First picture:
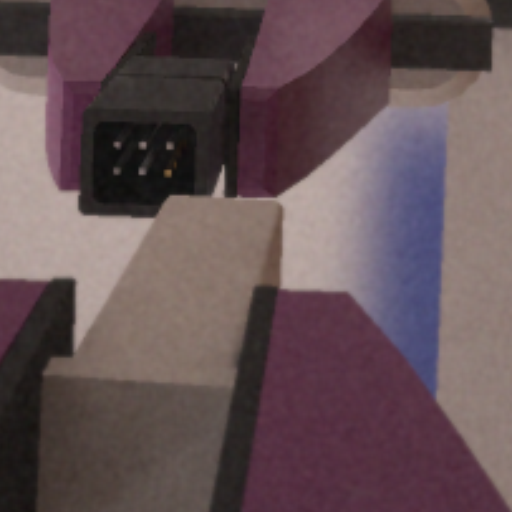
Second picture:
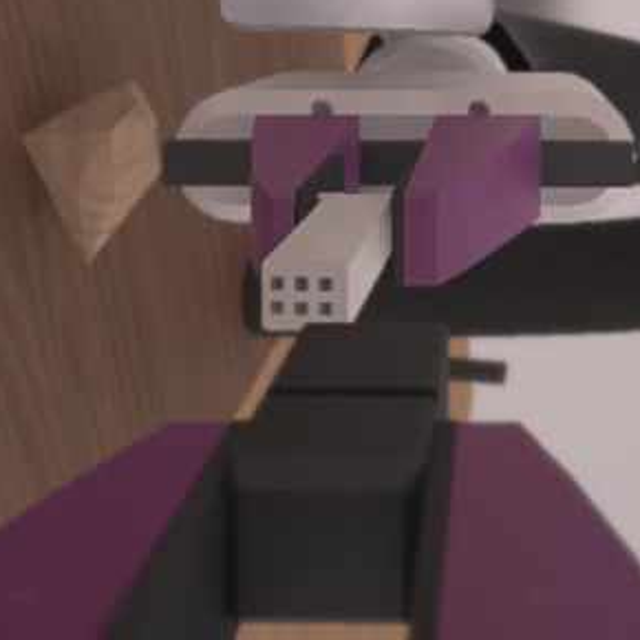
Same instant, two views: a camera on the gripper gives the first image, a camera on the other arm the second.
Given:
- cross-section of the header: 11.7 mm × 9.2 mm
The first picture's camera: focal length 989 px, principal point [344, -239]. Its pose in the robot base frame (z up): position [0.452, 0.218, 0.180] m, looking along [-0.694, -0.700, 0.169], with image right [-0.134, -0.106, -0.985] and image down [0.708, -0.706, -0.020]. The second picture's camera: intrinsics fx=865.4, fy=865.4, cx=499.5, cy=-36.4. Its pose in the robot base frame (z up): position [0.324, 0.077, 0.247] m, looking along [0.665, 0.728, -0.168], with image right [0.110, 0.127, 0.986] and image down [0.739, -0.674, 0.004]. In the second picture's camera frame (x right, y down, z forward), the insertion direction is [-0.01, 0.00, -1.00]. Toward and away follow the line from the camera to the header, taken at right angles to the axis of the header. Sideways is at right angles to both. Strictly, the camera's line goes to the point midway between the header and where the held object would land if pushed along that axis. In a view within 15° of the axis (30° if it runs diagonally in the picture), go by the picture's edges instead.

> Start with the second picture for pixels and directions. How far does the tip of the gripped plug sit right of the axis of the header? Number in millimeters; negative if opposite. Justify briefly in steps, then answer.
Tip at [304, 296], header at [375, 383]
Gap along the axis ≈ 20.6 mm
Pushed straight in, it lands at [255, 377]
Its miss has a component of 111.5 px left
Scale that way ≈ 10.21 px/mm
Offset = 111.5 / 10.21 = 10.9 mm
=> -10.9

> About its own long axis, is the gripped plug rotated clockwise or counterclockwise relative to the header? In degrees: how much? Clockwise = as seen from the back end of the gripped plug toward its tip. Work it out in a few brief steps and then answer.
Across its tip, its midline runs from [260, 295] to [349, 297]
Matched to the header, that would run from [260, 295] to [349, 297]
So it's rolled about 0°
=> 0°

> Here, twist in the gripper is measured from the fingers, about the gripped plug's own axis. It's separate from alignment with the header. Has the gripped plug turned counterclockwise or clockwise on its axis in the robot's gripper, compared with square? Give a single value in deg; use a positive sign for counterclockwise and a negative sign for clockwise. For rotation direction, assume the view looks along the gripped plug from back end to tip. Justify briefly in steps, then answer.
Across its tip, its midline runs from [260, 295] to [349, 297]
Square in the fingers, that would run from [260, 295] to [349, 297]
So it's rolled about 0°
=> 0

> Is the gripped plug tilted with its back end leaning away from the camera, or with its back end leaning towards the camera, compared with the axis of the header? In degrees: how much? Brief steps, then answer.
Tip at [304, 296]
20 mm back along its center line: [343, 243]
If it were straight, that would be at [337, 243]
The difference has a component of 3.0 px towards the camera
At about 6.89 px/mm, that's 3.0 / 6.89 = 0.4 mm
Its back end leans asin(0.4 / 20) = 1° that way, so its tip points away from the camera
=> Towards, 1°

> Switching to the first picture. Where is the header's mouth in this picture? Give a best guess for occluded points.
[144, 163]

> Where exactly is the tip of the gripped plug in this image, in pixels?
[223, 243]

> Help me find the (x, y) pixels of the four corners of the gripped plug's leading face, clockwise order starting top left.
[166, 193], [284, 199], [280, 294], [162, 286]

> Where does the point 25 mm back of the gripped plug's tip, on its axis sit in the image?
[156, 407]

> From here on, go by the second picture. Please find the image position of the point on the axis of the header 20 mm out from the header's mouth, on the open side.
[400, 303]

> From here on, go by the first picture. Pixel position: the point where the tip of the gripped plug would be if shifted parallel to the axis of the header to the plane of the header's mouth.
[247, 162]

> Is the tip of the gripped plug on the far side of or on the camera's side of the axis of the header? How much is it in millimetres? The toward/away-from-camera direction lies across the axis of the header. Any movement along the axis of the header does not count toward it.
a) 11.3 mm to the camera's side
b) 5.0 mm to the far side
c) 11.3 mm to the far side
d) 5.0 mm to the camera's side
d

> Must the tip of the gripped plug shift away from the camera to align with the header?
Yes
